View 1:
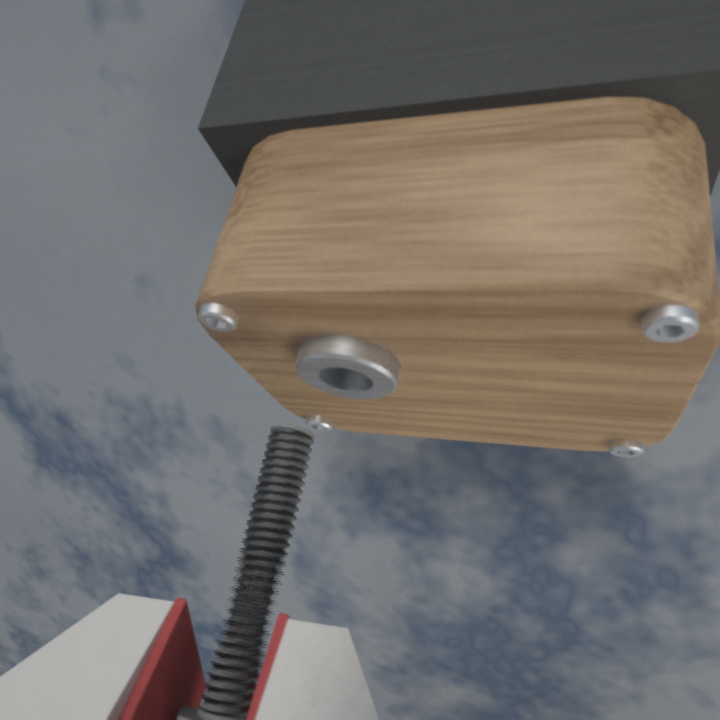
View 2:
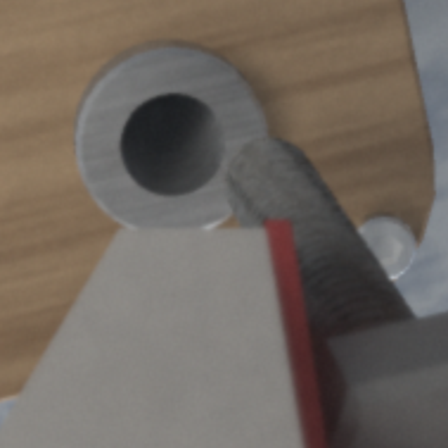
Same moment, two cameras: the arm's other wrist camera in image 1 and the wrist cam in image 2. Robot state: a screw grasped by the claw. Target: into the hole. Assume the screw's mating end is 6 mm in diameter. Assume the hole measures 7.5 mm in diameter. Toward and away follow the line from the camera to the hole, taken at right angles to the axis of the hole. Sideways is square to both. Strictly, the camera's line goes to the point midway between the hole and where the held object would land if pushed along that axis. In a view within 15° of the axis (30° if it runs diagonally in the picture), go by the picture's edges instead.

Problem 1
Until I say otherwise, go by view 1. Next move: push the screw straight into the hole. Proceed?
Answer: Not yet. Move the screw 5.2 mm right and 1.2 mm closer to the camera. Then slide it straight in.
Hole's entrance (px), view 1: (345, 379)
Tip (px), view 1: (293, 431)
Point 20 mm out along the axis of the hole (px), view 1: (313, 533)
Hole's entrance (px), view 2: (172, 145)
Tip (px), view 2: (267, 179)
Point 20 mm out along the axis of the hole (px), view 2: (214, 252)
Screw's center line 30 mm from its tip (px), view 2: (397, 406)
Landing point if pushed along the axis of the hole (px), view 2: (246, 142)
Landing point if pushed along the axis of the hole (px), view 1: (306, 374)
